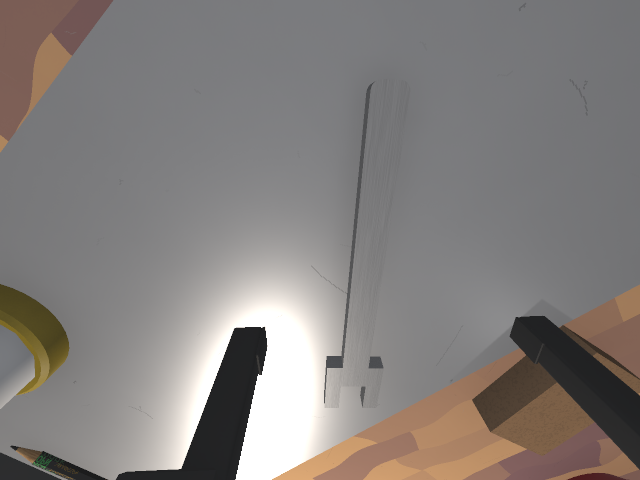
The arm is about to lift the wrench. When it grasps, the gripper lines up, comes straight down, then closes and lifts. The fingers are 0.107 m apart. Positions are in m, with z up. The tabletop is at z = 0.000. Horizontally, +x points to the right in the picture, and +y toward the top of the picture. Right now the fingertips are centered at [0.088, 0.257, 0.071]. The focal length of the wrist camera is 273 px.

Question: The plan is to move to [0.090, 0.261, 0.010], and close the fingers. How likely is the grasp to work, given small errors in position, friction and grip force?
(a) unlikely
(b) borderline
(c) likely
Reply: b
